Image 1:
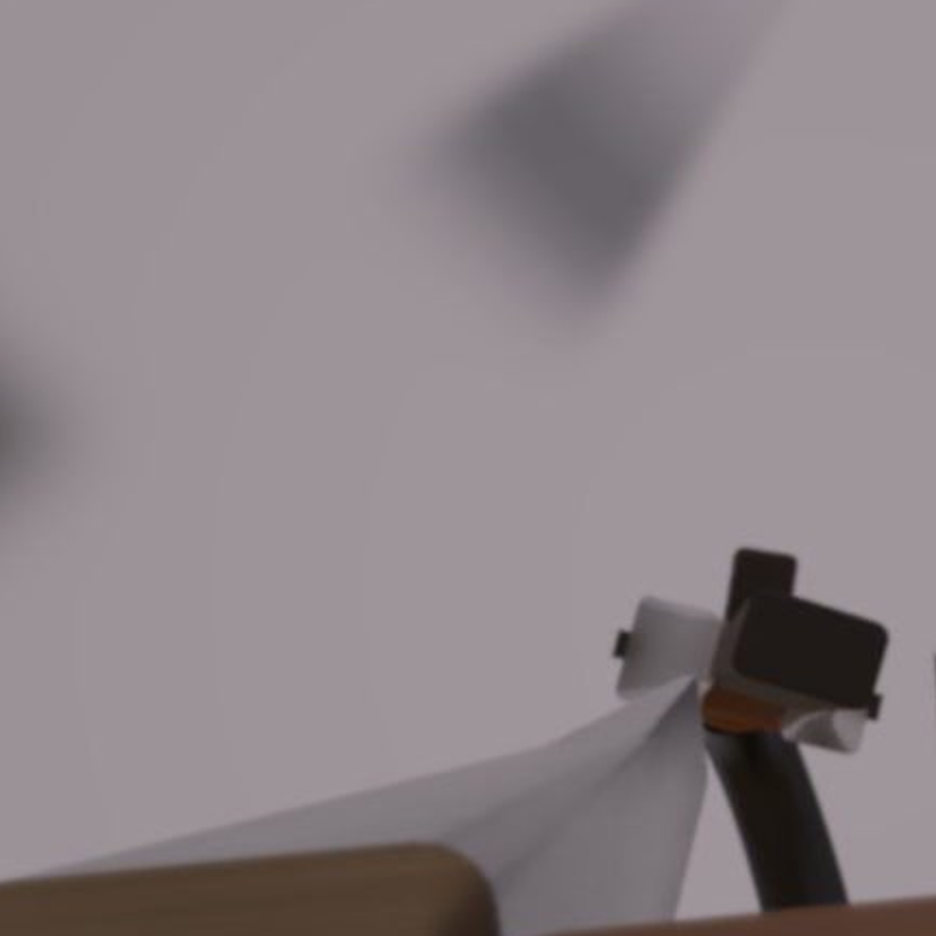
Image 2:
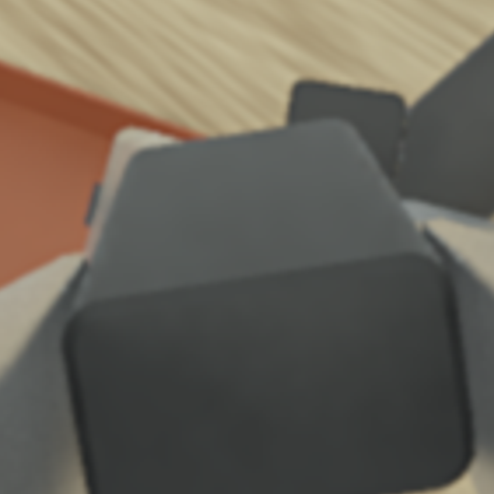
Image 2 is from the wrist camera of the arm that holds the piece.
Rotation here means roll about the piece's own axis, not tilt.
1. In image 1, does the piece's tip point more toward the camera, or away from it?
toward
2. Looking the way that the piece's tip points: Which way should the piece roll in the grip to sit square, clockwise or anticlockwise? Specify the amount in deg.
clockwise, 3°
